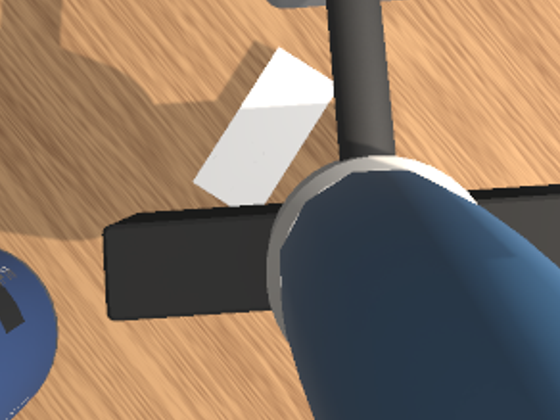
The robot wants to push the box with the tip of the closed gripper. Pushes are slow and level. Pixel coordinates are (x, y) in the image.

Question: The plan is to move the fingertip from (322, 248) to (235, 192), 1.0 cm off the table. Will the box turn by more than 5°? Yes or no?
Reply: Yes
